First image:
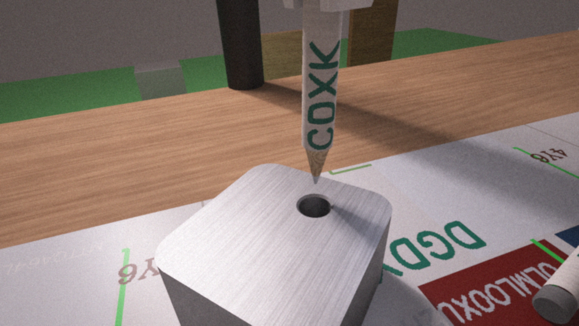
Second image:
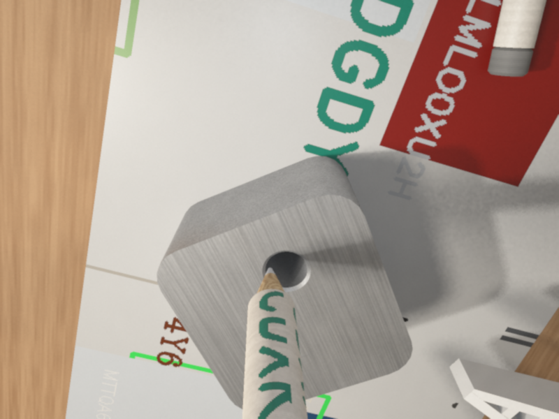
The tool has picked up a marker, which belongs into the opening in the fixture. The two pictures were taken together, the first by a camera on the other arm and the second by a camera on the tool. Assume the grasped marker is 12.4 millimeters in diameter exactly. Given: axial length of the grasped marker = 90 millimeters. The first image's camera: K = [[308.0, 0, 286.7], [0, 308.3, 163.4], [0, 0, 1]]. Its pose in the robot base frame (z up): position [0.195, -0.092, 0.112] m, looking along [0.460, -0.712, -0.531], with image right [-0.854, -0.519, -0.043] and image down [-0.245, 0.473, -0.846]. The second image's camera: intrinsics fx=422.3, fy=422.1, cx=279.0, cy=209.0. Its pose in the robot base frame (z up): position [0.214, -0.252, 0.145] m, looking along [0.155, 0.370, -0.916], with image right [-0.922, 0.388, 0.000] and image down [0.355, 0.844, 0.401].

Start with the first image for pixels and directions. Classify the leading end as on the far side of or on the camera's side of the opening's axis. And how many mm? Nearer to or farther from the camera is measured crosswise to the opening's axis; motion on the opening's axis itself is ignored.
far side, 7 mm

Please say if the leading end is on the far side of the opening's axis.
yes

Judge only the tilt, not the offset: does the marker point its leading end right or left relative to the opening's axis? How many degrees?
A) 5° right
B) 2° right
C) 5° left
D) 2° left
D

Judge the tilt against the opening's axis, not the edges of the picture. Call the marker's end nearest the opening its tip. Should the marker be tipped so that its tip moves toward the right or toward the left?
Its tip should move toward the right.

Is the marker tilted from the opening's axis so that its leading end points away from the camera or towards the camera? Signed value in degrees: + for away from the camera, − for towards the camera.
1
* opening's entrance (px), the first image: [314, 205]
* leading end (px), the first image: [315, 183]
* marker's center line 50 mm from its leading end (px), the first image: [320, 66]
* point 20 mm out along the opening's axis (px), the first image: [315, 165]
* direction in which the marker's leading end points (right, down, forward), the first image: [0.02, 0.83, 0.55]
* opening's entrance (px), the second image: [286, 271]
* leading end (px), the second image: [270, 269]
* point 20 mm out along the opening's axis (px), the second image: [287, 309]
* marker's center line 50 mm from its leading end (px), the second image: [274, 401]
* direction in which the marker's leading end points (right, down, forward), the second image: [-0.04, -0.40, 0.92]
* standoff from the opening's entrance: 6 mm
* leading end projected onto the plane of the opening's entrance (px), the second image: [270, 258]
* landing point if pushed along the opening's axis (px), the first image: [315, 195]

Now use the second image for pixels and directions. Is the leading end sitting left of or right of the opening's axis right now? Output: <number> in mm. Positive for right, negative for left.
-5

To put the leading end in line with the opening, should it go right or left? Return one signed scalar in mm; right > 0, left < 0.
5
